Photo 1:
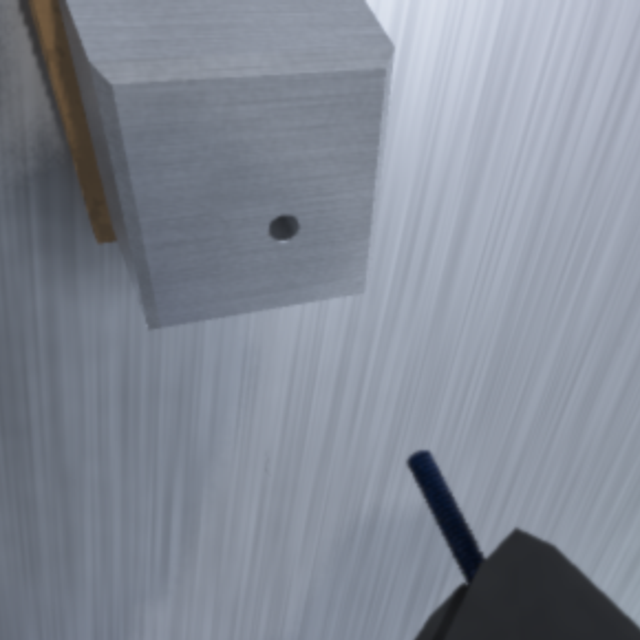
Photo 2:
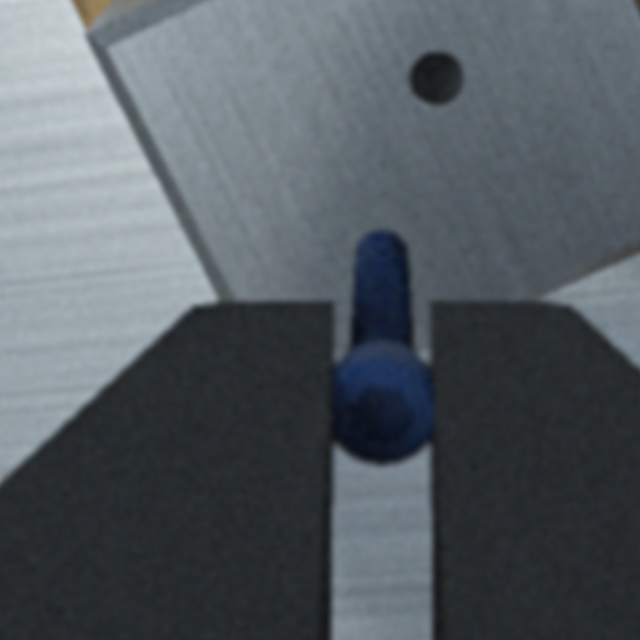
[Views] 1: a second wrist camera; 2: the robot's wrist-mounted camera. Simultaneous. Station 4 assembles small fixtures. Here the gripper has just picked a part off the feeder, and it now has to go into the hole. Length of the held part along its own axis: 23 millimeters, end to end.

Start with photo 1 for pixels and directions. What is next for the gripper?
Shift the part 2.6 mm to the left and 4.4 mm further from the camera. Then slide it straight in.
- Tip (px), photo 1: [418, 457]
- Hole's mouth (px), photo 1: [284, 229]
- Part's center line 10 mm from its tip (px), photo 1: [456, 532]
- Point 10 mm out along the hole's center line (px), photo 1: [309, 281]
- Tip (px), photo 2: [382, 255]
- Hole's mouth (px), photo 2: [437, 79]
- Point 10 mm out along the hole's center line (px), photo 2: [444, 105]
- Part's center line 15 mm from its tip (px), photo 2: [382, 348]
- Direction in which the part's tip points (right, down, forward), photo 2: [0.00, -0.25, 0.97]
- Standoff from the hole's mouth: 42.8 mm
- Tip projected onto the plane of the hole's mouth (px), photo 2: [371, 97]
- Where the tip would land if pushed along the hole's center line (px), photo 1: [290, 196]
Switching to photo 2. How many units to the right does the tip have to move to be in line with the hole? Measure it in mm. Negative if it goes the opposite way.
+4.9
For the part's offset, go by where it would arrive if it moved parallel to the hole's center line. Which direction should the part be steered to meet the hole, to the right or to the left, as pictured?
It should be steered to the right.
